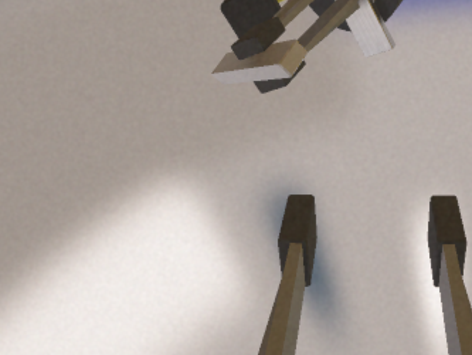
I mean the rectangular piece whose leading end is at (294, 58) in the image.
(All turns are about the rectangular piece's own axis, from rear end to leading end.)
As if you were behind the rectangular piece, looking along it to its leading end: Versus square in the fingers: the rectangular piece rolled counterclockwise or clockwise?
clockwise
